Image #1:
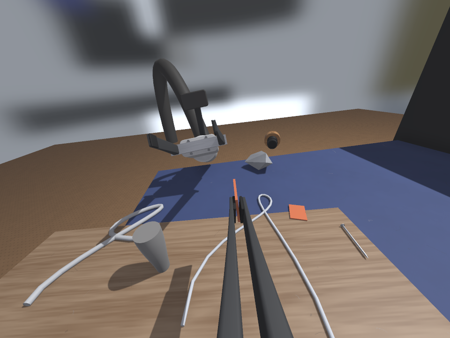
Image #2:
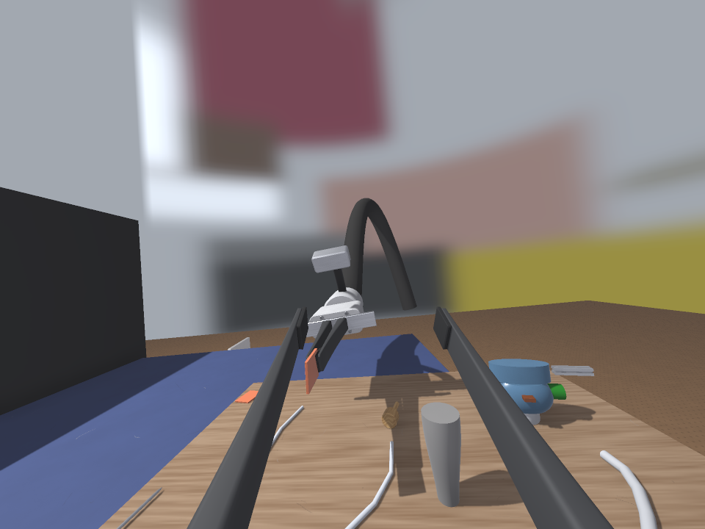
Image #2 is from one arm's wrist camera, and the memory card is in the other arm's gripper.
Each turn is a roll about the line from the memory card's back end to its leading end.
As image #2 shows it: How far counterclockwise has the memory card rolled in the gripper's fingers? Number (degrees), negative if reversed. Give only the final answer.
-7
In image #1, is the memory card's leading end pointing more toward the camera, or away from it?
away
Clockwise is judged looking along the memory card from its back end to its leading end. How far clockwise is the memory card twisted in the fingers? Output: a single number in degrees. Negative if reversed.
-7
